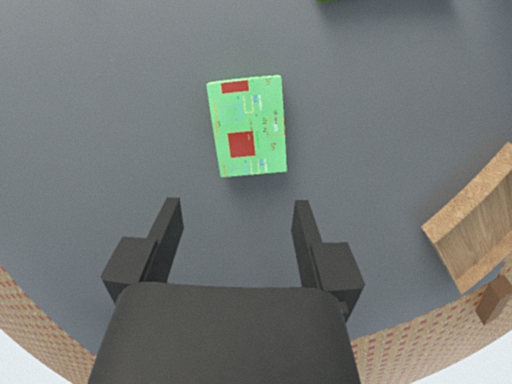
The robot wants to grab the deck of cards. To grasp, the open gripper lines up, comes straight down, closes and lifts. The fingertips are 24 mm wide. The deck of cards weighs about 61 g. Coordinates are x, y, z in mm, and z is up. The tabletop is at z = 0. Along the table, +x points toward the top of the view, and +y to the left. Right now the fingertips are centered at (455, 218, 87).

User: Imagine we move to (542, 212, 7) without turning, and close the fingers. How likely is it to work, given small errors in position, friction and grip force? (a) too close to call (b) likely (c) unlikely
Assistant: c

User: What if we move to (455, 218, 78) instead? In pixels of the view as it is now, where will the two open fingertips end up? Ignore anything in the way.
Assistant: (185, 204) and (290, 206)

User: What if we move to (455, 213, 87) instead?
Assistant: (189, 212) and (300, 214)

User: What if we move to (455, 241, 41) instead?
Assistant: (168, 179) and (255, 181)

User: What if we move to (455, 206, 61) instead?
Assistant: (207, 191) and (305, 194)
